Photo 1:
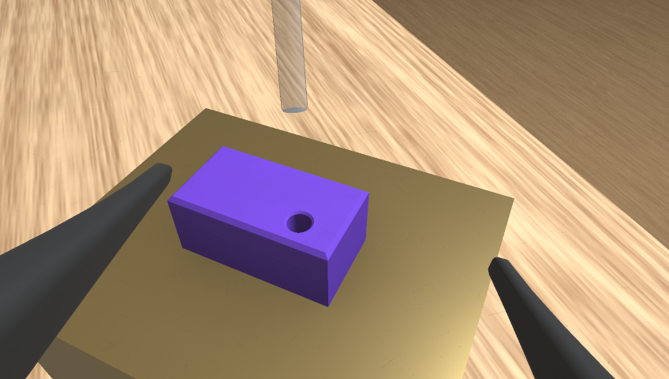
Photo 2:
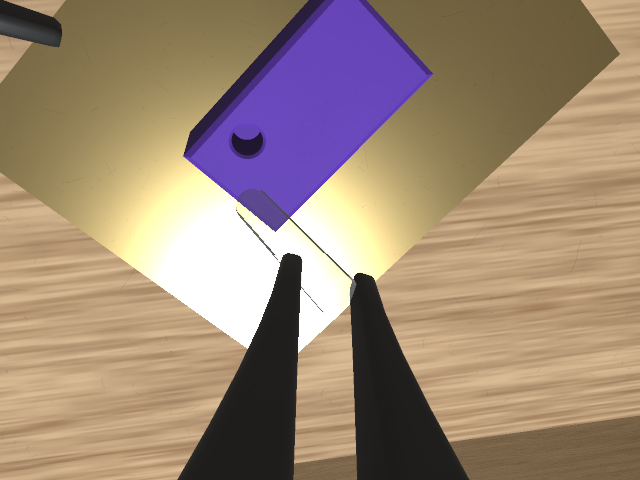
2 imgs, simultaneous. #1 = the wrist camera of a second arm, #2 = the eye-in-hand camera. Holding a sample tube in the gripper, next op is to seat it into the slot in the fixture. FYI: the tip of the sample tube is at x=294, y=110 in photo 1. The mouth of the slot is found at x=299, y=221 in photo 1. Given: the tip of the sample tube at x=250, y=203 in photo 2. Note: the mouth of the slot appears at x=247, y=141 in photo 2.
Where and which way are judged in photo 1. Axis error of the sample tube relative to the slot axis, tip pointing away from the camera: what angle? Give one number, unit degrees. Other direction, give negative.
-20.5
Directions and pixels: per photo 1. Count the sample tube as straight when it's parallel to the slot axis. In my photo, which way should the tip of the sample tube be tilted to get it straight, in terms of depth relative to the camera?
Away from the camera
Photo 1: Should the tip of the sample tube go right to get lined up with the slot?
No
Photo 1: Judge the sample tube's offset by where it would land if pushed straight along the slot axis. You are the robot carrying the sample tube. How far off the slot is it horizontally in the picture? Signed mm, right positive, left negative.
+1.1 mm
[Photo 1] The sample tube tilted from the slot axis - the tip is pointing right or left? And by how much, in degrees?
Right, 1.1°
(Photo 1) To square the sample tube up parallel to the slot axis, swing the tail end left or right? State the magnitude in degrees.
Right, 1.1°
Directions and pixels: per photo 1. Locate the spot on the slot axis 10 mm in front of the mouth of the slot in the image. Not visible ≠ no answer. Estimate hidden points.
x=297, y=204
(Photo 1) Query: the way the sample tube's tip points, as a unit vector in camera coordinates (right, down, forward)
[0.05, 0.92, 0.40]
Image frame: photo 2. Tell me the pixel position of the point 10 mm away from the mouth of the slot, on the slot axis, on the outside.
x=247, y=149
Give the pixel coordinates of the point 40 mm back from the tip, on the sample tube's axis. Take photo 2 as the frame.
x=324, y=281
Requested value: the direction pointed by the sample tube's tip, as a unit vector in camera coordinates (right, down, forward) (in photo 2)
[-0.45, -0.43, 0.78]
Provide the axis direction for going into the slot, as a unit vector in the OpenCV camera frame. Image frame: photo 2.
[-0.12, -0.42, 0.90]
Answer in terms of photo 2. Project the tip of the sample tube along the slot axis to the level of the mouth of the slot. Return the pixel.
x=248, y=144
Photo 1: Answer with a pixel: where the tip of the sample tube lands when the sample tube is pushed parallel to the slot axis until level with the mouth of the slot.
x=301, y=220
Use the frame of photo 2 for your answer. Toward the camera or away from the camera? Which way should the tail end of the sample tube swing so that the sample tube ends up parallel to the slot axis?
Toward
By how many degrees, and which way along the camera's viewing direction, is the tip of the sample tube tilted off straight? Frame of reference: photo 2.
3.8° toward the camera
